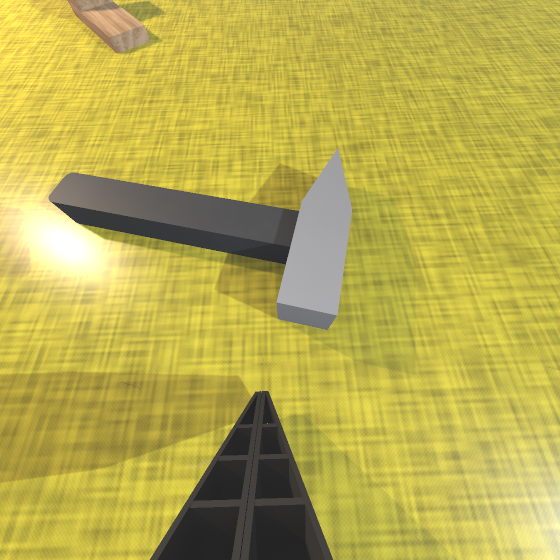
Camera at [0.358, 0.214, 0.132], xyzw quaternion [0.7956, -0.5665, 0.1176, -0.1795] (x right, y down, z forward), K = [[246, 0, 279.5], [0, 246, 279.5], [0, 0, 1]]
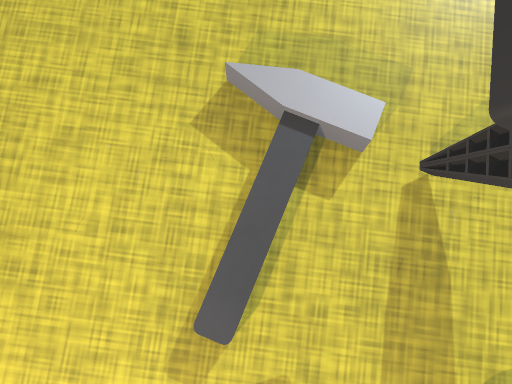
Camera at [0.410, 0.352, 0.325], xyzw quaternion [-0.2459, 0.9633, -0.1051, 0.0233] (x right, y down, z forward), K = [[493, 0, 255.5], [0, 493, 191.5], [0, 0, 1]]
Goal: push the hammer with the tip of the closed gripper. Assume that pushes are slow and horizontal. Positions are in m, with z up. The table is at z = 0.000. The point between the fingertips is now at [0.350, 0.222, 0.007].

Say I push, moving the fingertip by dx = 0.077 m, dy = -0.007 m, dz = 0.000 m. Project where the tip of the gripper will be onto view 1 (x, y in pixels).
[322, 266]

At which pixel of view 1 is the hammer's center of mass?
[305, 242]

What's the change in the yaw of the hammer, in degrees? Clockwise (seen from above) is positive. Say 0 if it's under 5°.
-17
